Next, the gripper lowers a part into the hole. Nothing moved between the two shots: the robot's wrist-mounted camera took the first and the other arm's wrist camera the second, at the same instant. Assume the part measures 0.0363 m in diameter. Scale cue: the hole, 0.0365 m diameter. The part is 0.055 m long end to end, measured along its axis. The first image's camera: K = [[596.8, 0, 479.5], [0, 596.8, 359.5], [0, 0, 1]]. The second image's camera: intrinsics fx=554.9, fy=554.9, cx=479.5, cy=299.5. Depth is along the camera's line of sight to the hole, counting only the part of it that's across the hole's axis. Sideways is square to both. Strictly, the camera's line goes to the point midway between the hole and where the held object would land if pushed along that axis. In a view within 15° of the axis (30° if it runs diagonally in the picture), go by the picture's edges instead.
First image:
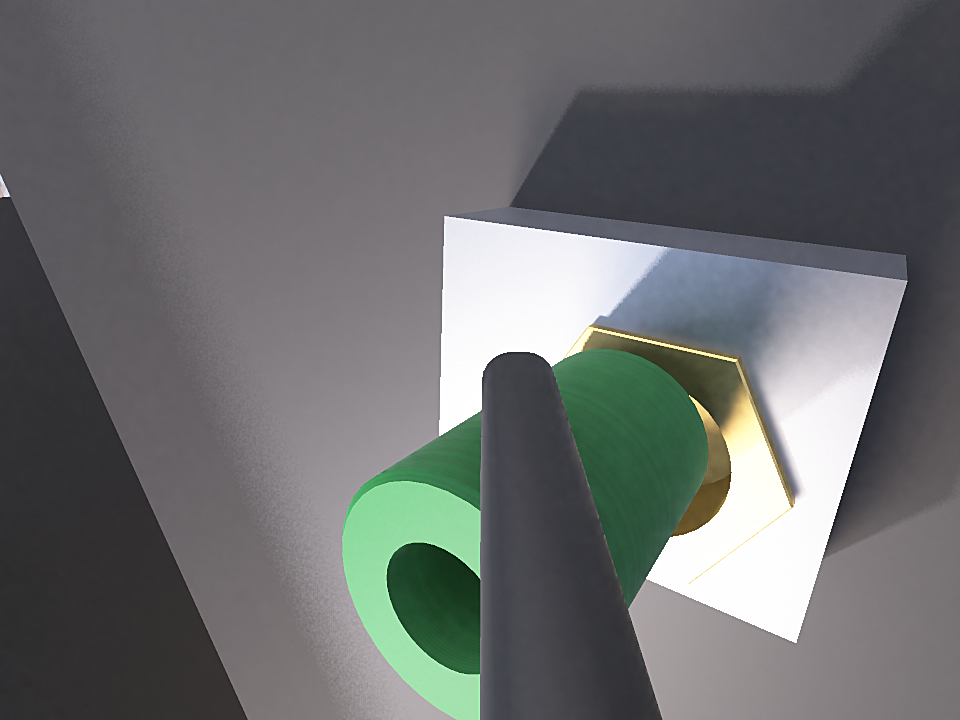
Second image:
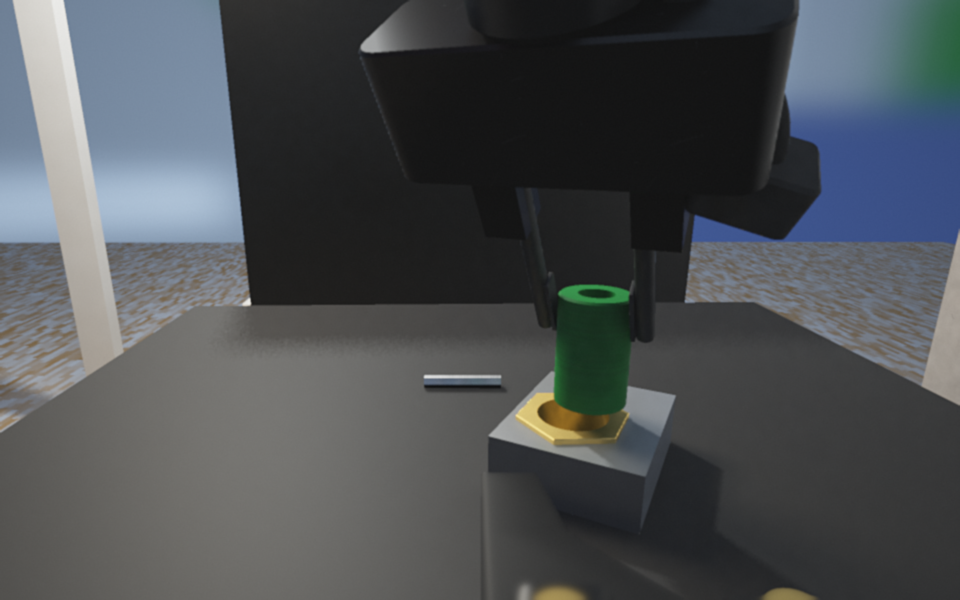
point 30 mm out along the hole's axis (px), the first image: (577,529)
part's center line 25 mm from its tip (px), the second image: (592,352)
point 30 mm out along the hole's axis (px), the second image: (576,358)
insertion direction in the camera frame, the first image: [0.55, -0.28, 0.79]
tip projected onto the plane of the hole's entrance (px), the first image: (627,422)
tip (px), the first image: (611,438)
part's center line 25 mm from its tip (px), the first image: (553,496)

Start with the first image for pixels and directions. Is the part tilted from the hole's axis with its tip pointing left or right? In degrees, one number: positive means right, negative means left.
0
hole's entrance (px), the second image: (572,413)
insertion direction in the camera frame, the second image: [-0.01, 0.96, 0.27]
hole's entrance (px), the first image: (638,457)

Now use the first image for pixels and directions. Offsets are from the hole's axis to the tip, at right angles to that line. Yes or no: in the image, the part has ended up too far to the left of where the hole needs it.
Yes
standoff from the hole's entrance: 9 mm

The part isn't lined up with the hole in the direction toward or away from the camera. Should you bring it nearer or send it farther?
Farther
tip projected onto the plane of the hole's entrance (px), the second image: (588,413)
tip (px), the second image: (589,398)

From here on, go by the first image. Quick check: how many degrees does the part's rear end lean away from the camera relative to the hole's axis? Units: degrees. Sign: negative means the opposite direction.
0
